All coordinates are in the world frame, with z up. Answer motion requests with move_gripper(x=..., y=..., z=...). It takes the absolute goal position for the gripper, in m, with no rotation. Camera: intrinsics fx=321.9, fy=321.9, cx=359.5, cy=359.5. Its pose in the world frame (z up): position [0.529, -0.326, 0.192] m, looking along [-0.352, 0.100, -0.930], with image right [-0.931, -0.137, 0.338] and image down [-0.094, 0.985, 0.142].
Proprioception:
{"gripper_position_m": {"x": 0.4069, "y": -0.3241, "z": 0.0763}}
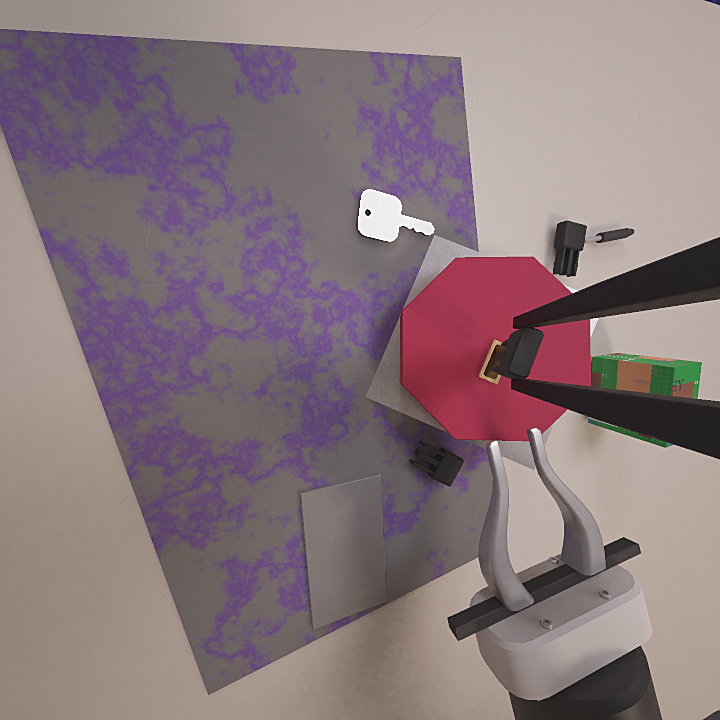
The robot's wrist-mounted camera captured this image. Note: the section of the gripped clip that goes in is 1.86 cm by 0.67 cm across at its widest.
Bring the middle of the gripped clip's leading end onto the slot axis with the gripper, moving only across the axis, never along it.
move_gripper(x=0.4076, y=-0.3224, z=0.0762)
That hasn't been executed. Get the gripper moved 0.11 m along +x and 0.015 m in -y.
move_gripper(x=0.5169, y=-0.3391, z=0.0763)
